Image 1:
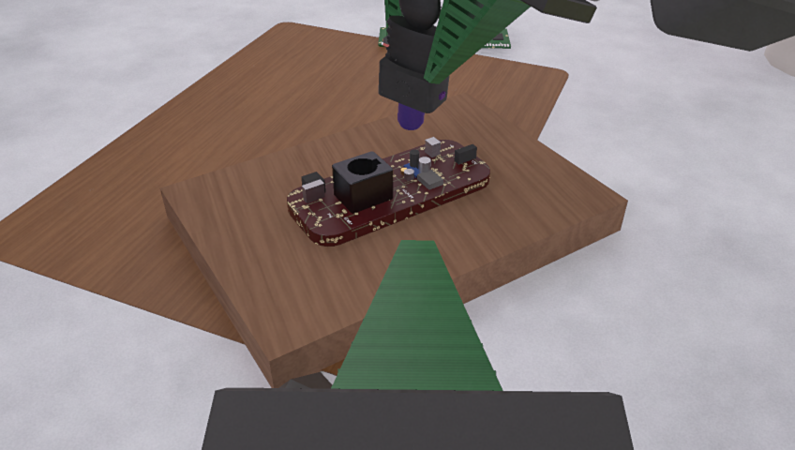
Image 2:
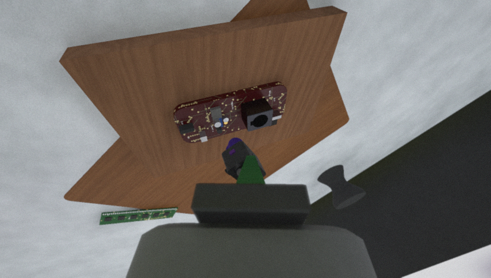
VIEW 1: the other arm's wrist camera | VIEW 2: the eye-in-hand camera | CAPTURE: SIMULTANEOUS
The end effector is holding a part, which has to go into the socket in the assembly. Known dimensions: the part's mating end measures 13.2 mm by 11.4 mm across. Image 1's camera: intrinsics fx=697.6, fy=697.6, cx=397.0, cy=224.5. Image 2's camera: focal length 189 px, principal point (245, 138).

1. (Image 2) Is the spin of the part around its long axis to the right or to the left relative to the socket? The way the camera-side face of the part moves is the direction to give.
left
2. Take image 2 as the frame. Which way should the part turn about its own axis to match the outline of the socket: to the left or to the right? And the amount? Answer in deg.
right, 26 degrees
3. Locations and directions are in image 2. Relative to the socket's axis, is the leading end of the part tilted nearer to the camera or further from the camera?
further
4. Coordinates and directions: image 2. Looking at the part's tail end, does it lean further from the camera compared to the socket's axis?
no
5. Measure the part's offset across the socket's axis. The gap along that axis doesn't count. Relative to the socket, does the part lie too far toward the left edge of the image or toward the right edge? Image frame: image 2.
It lies too far toward the left edge.
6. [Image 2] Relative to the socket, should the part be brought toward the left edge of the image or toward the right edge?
It should be brought toward the right edge.
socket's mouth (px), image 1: (362, 166)
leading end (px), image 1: (410, 124)
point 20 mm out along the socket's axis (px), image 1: (360, 125)
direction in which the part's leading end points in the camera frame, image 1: [-0.05, 0.73, 0.69]
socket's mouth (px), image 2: (260, 121)
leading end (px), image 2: (234, 142)
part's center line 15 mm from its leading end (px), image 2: (240, 157)
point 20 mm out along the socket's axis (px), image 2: (270, 139)
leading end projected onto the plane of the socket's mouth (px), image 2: (229, 130)
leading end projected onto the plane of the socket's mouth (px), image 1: (409, 148)
